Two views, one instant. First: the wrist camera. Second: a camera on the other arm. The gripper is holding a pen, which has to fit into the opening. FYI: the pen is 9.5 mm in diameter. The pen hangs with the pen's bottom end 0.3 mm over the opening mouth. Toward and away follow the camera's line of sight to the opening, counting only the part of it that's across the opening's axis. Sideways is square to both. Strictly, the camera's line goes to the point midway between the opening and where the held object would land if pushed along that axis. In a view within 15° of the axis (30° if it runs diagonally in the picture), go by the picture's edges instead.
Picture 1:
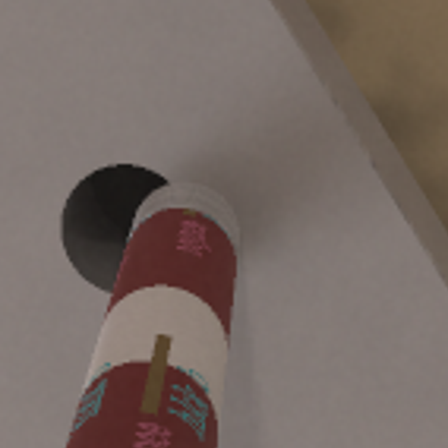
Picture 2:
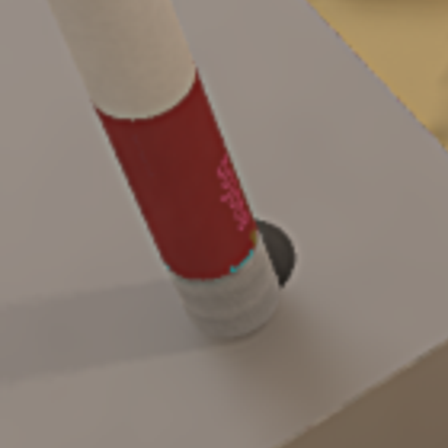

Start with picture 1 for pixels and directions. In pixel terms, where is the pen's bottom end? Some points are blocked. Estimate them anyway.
[186, 233]
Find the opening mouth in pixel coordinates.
[126, 231]
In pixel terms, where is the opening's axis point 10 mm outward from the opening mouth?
[115, 255]
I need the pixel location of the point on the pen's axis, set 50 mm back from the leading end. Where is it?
[151, 404]
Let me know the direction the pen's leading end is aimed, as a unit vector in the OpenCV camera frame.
[-0.04, -0.43, 0.90]
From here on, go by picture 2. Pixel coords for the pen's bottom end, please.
[235, 303]
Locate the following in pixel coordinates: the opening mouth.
[237, 263]
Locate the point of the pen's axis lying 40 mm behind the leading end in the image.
[131, 53]
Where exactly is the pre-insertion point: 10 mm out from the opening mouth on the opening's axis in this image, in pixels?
[217, 204]
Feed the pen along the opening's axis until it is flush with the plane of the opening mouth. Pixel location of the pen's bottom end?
[235, 305]
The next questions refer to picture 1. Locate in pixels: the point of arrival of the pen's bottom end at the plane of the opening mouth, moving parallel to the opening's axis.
[187, 232]
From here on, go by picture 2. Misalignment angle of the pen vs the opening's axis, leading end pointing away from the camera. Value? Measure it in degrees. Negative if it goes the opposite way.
+1
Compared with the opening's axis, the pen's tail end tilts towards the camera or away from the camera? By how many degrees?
towards, 1 degree
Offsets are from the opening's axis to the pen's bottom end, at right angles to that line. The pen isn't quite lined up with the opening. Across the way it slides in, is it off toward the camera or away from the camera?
toward
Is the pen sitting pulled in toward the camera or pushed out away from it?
Pulled in toward the camera, 5.1 mm.
